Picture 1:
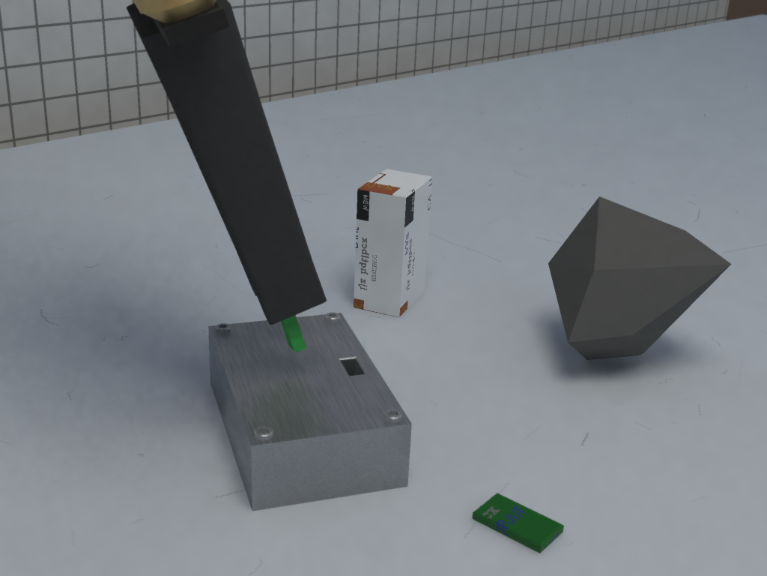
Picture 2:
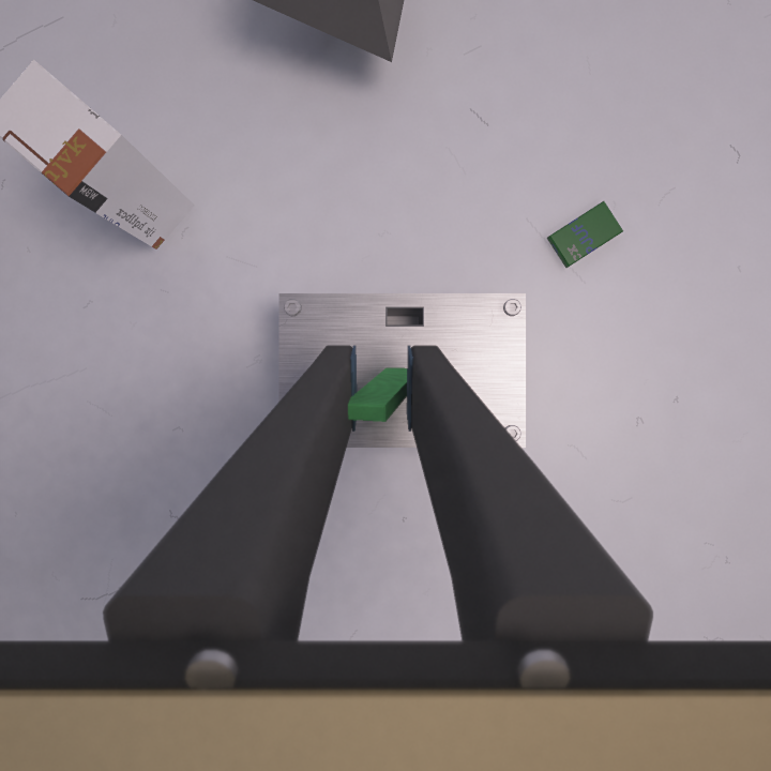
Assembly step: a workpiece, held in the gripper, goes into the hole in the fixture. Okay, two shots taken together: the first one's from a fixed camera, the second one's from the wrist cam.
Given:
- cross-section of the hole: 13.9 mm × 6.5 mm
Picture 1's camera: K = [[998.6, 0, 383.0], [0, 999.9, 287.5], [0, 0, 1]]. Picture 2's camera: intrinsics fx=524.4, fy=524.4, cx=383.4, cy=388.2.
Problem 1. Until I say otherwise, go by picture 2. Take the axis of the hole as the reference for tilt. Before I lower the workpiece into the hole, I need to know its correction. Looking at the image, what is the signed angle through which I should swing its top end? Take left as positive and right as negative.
-15.7°
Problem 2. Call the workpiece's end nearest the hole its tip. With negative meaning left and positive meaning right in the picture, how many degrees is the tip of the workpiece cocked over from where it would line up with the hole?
15.7°
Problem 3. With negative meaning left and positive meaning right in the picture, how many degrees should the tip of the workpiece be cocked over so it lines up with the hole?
-15.7°
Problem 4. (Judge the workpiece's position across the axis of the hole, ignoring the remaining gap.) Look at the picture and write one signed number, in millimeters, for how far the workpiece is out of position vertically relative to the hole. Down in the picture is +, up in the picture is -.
+23 mm
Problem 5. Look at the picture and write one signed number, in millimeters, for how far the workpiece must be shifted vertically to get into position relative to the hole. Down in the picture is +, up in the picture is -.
-23 mm
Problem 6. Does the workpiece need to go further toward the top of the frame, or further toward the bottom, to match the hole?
Further toward the top
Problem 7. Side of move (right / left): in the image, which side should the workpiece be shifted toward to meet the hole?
Right
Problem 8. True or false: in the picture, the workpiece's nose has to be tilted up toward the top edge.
False
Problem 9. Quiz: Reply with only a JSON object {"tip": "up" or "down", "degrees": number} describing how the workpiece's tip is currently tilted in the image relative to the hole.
{"tip": "up", "degrees": 14.9}
